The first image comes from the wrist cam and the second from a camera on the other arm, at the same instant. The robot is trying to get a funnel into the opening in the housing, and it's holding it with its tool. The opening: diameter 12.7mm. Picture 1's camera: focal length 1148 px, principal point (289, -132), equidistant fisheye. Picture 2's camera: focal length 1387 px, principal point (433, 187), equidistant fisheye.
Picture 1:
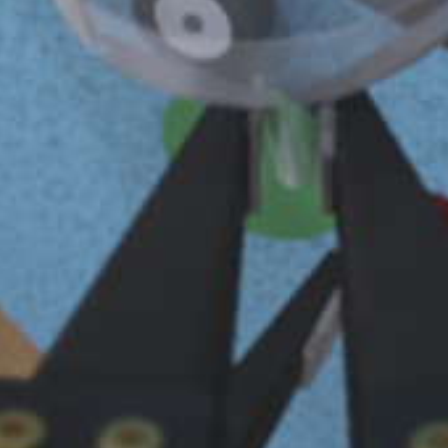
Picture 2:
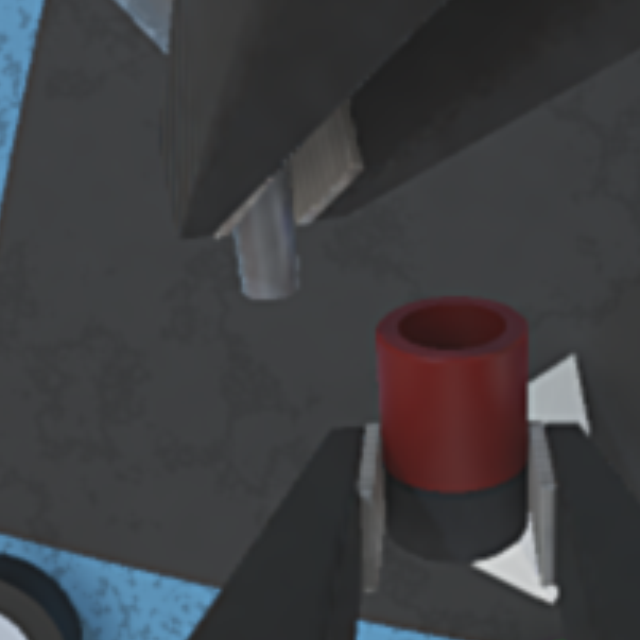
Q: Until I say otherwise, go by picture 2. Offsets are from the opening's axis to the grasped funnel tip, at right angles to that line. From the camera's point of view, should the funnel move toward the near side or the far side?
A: Toward the near side.

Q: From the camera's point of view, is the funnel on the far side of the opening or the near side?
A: The far side

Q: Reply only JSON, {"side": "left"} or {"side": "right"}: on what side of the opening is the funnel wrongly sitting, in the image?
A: {"side": "left"}
